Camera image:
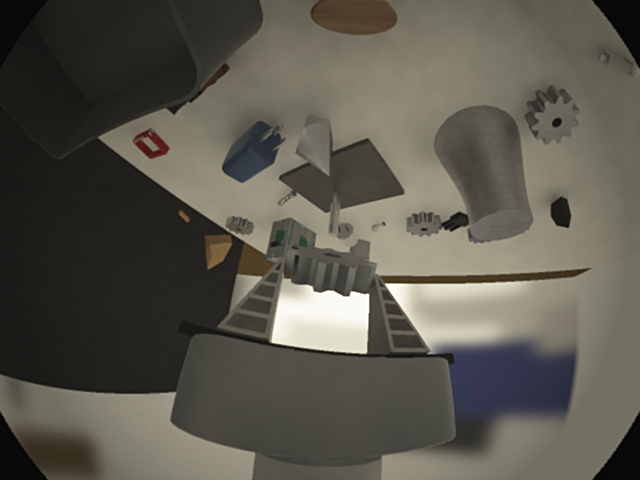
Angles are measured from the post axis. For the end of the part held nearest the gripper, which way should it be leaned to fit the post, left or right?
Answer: right

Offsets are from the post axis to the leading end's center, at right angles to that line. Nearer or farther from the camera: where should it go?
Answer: farther

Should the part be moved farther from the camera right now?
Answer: Yes

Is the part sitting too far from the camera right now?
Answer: No

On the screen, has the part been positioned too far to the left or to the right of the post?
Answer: It has been positioned too far to the right.

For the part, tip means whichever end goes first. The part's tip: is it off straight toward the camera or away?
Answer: Toward, by 27.3°.
